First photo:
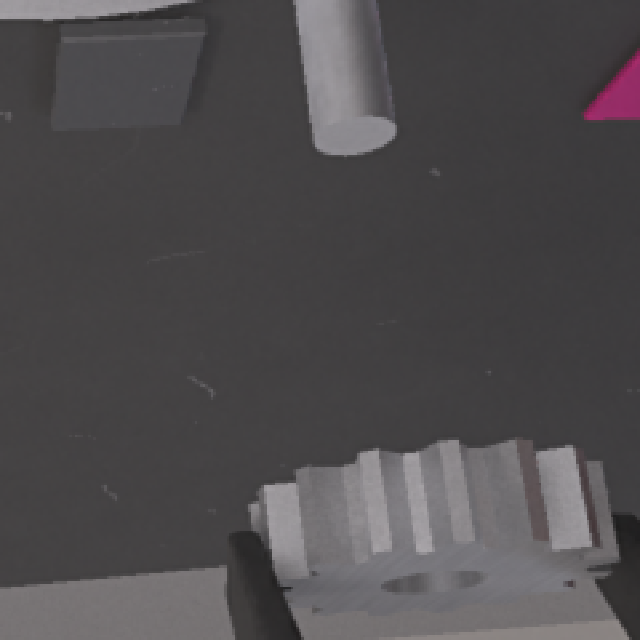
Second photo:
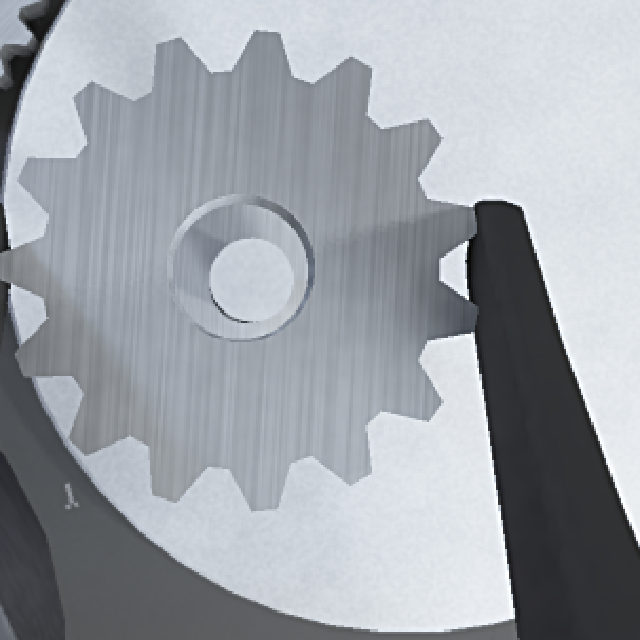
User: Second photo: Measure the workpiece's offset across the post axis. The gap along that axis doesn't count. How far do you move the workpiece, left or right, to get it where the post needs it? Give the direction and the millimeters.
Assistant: 1.4 mm right
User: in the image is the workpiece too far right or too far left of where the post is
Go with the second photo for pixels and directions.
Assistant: too far left
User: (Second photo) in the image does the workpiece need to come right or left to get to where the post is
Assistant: right
